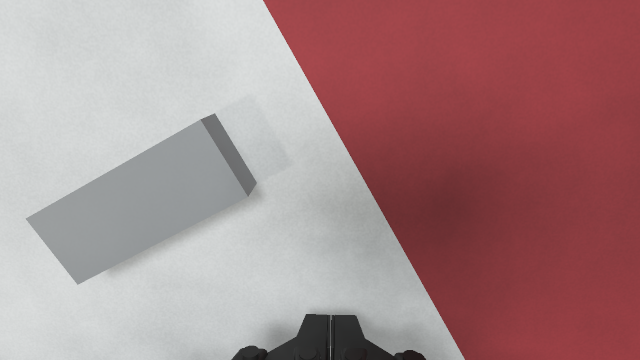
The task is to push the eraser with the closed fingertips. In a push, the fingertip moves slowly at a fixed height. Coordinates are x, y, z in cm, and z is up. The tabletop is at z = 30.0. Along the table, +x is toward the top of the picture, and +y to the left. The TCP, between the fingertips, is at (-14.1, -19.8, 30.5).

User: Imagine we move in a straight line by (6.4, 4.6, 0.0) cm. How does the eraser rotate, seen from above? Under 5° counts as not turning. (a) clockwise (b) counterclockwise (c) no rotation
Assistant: b
